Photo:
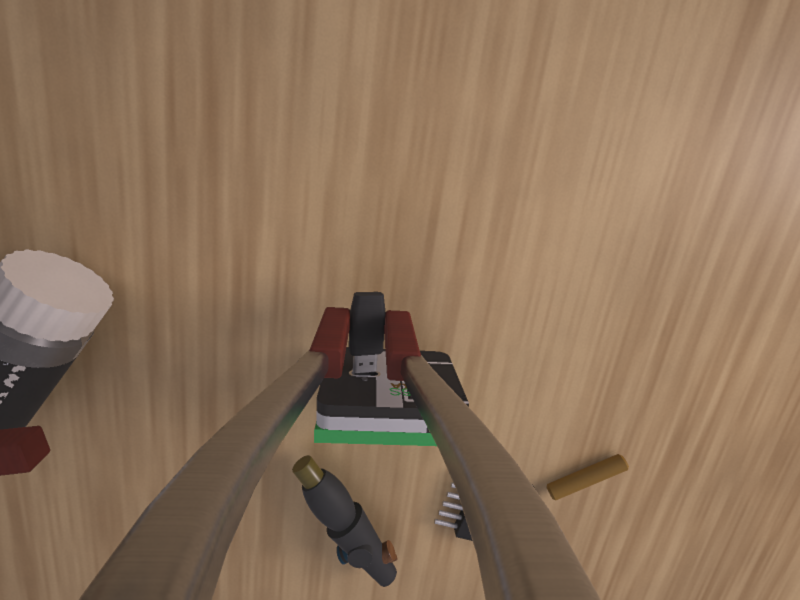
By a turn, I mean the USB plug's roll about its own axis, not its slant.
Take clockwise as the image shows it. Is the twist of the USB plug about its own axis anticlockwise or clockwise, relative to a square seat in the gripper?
Anticlockwise

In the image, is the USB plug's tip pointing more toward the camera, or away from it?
Away

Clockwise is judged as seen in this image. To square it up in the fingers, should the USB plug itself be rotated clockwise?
Yes

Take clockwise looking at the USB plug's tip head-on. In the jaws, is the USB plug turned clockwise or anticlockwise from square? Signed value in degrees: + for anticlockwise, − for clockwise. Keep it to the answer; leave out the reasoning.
-16.4

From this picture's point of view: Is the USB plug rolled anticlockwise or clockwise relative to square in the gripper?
Anticlockwise
